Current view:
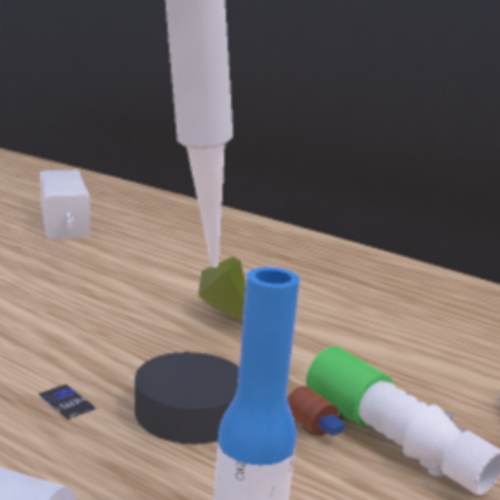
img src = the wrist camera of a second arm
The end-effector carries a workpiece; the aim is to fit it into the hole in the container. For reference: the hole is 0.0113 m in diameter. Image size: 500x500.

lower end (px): (214, 265)
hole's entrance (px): (273, 276)
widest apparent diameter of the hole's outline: 37 px
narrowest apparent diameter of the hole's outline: 14 px
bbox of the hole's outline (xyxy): [255, 269, 291, 284]
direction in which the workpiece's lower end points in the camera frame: [0.06, 0.86, 0.50]
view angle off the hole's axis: 68°
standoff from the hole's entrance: 5.0 mm
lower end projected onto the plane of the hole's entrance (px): (213, 281)
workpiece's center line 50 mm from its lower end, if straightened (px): (225, 96)
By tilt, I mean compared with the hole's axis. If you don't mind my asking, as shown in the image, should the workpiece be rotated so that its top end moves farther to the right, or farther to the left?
Its top end should move 7° farther to the right.
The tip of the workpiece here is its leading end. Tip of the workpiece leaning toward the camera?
No
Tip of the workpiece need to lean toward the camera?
Yes
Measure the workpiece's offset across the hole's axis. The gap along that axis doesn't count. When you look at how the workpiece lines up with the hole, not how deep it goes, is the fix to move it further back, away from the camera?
Yes
